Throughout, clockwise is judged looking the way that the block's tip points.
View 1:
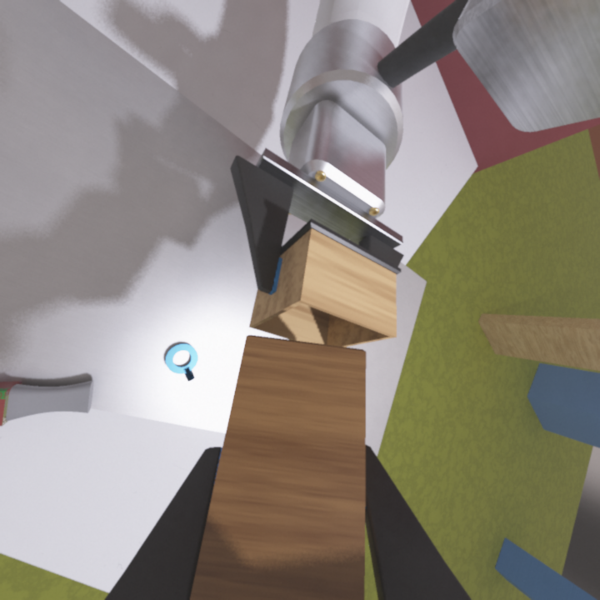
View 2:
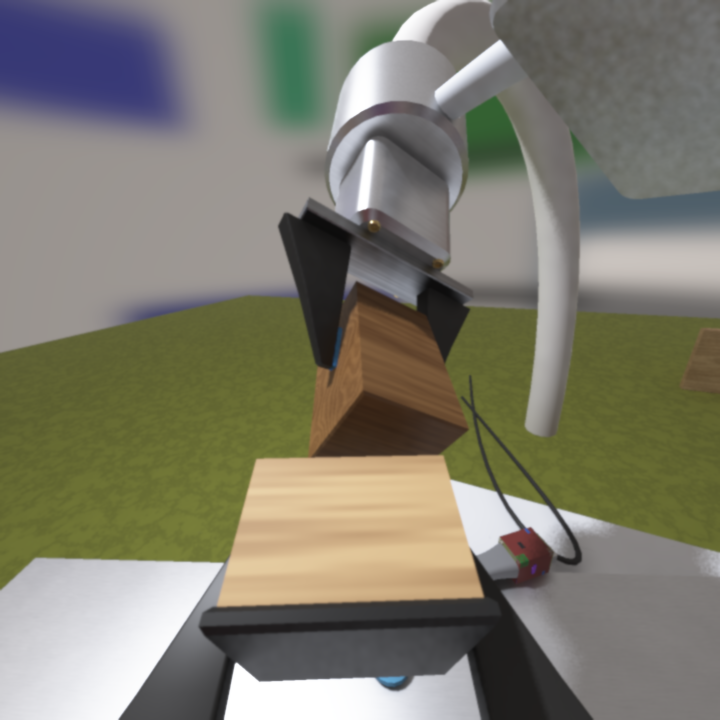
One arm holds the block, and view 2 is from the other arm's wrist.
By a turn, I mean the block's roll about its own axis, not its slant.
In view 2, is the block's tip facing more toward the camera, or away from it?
toward
